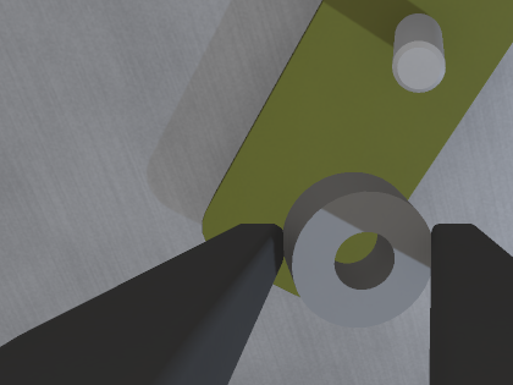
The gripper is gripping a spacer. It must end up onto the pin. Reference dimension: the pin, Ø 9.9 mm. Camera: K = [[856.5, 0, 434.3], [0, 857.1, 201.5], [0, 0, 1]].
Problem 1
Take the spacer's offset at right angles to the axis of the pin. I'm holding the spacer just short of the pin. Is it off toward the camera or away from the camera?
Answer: It's off away from the camera.

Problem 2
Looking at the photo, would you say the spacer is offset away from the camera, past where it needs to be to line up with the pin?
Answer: Yes

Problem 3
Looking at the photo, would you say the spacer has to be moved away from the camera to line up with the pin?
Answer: No

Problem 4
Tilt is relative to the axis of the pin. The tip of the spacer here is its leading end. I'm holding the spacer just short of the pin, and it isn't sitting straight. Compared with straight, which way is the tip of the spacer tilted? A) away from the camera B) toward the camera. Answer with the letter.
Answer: A

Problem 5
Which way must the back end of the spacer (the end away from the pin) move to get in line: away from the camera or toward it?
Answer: Away from the camera

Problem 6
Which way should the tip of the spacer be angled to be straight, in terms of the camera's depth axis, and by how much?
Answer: Toward the camera, 9°

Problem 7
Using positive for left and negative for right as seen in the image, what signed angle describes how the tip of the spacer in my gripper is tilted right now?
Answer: 15°

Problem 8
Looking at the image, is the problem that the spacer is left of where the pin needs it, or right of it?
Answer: It's left of it.
